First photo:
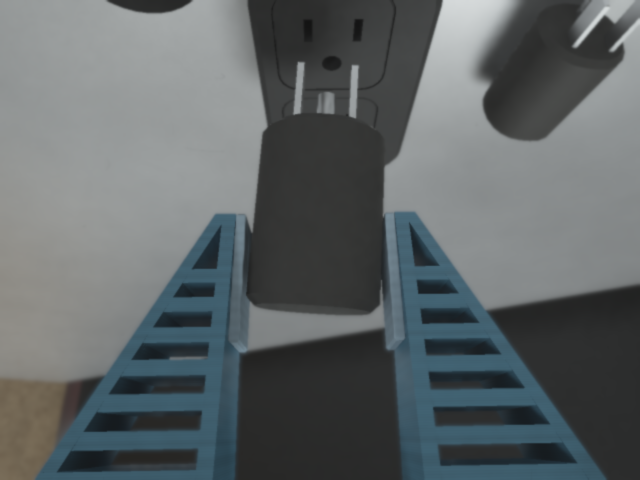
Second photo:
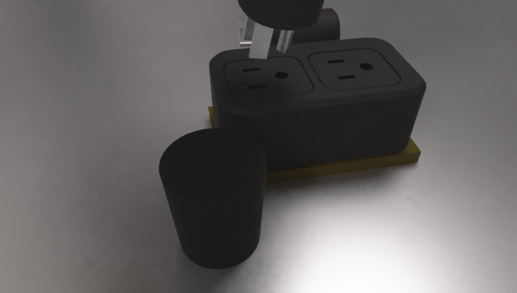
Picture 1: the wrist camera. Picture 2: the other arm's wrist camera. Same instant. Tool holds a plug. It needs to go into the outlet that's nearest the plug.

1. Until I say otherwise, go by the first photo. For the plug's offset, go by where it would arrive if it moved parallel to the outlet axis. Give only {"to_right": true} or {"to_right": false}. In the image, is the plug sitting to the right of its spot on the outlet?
{"to_right": false}

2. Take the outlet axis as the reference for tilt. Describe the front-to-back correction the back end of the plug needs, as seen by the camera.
Leaning toward the camera

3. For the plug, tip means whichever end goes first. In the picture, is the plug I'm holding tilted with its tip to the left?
No

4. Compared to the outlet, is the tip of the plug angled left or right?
Right.

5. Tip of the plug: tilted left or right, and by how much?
Right by 5°
